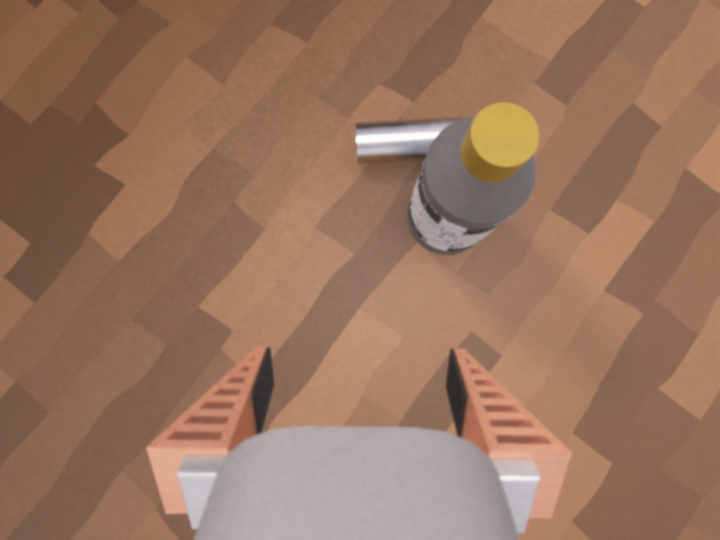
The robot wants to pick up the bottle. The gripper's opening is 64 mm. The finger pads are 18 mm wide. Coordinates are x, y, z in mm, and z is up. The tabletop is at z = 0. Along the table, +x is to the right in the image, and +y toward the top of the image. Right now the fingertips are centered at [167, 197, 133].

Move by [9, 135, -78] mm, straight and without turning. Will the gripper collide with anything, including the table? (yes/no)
yes
